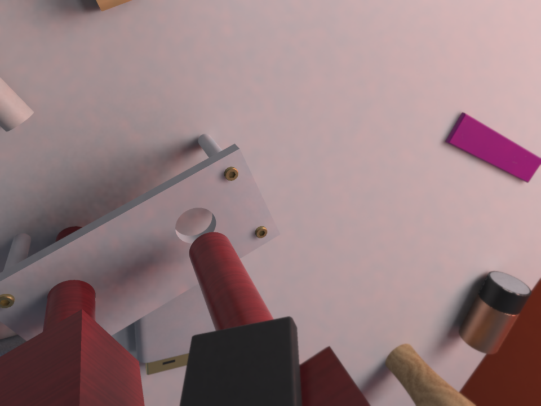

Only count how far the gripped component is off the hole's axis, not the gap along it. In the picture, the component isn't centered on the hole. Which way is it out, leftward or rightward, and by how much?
Rightward, 1 mm
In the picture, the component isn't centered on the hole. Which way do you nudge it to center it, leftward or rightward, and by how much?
Leftward, 1 mm
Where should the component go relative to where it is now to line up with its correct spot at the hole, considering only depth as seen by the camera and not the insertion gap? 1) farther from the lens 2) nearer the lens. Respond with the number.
2
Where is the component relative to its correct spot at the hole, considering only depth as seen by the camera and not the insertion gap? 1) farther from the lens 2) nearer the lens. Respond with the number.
1
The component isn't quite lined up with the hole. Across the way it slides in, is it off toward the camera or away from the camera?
away
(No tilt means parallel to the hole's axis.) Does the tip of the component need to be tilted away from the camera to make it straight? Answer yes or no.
no
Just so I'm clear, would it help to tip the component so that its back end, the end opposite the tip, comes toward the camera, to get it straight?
No
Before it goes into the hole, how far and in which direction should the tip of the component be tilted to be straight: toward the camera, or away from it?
2.6° toward the camera
